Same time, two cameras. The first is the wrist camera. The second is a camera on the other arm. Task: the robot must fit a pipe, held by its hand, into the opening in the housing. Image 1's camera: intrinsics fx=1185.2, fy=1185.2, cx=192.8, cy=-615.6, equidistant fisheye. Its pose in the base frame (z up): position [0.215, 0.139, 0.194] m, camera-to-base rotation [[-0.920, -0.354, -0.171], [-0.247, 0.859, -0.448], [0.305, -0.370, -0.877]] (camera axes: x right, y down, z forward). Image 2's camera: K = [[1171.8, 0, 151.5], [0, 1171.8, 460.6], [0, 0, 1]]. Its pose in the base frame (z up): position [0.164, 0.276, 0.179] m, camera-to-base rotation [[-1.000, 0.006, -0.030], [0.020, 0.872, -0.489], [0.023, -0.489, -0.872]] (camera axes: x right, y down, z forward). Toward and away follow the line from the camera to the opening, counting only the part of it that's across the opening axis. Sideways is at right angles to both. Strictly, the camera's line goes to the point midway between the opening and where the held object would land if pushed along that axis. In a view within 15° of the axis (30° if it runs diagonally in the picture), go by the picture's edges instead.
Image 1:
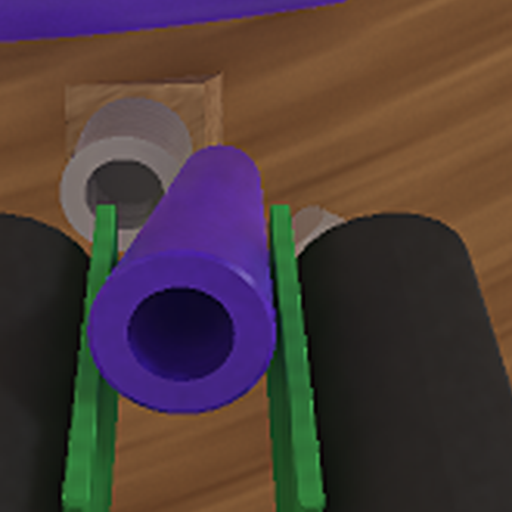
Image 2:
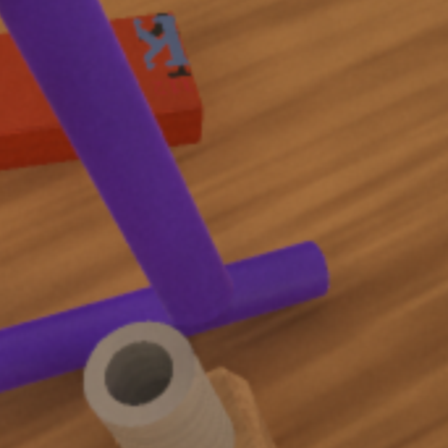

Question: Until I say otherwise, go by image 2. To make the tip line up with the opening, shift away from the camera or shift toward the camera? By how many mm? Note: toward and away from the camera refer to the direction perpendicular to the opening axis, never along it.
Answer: toward, 2 mm
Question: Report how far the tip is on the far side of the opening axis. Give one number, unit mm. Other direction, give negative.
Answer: 2
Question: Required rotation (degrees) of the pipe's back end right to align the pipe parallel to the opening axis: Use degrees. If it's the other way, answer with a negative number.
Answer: 0
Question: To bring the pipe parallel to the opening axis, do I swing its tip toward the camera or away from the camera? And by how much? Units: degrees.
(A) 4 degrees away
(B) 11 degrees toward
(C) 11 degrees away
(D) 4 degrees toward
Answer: C
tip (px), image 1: [219, 182]
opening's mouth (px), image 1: [124, 194]
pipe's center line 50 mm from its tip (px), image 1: [207, 232]
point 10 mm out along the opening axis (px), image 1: [119, 215]
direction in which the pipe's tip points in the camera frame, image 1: [0.04, 0.54, 0.84]
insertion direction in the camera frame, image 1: [0.01, 0.38, 0.93]
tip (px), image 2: [198, 296]
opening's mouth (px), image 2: [138, 373]
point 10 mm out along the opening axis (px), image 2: [118, 342]
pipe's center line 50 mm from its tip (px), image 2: [57, 23]
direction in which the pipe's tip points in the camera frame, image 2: [0.36, 0.52, 0.78]
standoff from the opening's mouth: 7 mm
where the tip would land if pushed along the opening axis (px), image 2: [209, 318]
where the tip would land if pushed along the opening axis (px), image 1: [219, 169]
